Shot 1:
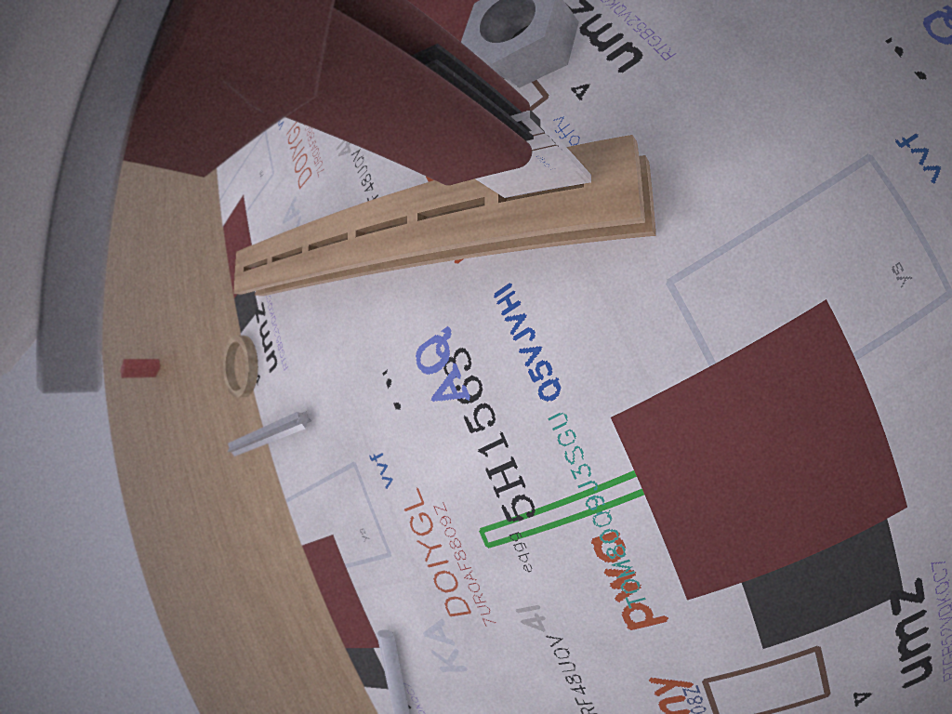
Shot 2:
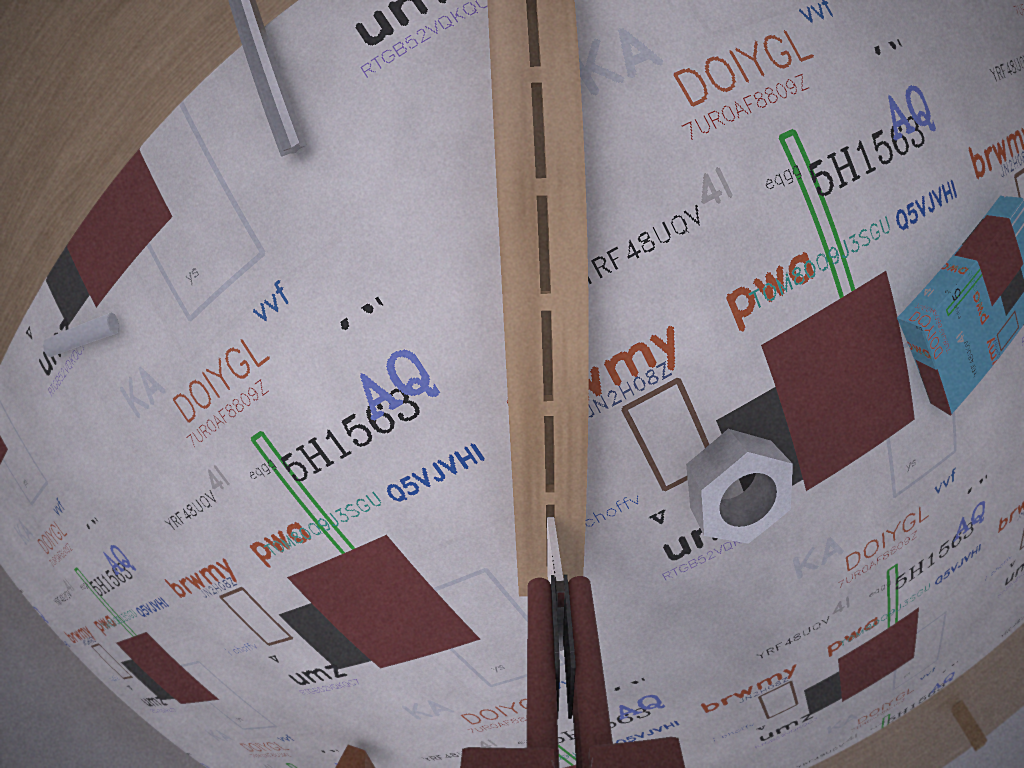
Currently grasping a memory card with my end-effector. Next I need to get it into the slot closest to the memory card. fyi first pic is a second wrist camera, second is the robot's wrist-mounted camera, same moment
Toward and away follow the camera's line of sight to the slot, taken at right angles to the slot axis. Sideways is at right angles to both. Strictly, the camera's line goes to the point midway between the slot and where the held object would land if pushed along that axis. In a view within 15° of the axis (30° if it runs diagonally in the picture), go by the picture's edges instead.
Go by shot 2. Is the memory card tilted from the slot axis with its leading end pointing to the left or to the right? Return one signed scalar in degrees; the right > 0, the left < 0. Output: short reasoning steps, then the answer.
Leading end at [550, 547]
30 mm back along its center line: [559, 618]
If it were straight, that would be at [554, 617]
The difference has a component of 4.8 px to the right
At about 3.84 px/mm, that's 4.8 / 3.84 = 1.2 mm
Its tail end leans asin(1.2 / 30) = 2° that way, so its leading end points to the left
=> -2
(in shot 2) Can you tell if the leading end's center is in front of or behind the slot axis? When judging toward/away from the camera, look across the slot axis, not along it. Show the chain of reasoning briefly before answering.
Shot 2: leading end at [550, 547], slot at [550, 537]
Shot 1: leading end at [546, 186], slot at [539, 190]
Let g be the gap along the axis, d the offset away from shot 2's camera, and s the offset to the right in shot 2
s ≈ -0.2 mm
In shot 2 it looks 3.3 mm out along the axis: 0.62 g + 0.79 d = 3.3
In shot 1 it looks -1.0 mm out along the axis: 0.54 g - 0.6 d + 0.58 s = -1.0
Solving: g = 1.6 mm, d = 2.9 mm
=> Behind
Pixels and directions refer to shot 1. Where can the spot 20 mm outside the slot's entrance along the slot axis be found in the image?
[498, 162]
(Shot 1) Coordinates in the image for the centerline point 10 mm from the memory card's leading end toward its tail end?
[528, 171]
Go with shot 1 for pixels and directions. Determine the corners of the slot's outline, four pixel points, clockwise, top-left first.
[498, 193], [583, 177], [583, 187], [498, 202]
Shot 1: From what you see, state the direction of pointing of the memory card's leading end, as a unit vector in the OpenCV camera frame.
[0.55, 0.04, 0.83]
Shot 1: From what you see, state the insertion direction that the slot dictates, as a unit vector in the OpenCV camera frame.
[0.56, 0.00, 0.83]
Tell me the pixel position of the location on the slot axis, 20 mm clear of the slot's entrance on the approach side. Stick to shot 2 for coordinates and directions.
[553, 580]
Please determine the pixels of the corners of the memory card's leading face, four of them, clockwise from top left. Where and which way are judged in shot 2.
[546, 516], [553, 516], [554, 575], [547, 575]
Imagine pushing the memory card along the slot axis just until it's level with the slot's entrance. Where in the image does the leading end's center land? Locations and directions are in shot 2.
[550, 544]
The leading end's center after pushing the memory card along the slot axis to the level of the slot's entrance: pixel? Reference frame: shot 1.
[549, 188]
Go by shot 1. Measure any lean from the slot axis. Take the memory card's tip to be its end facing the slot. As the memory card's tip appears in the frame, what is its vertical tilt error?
Tip tilted down
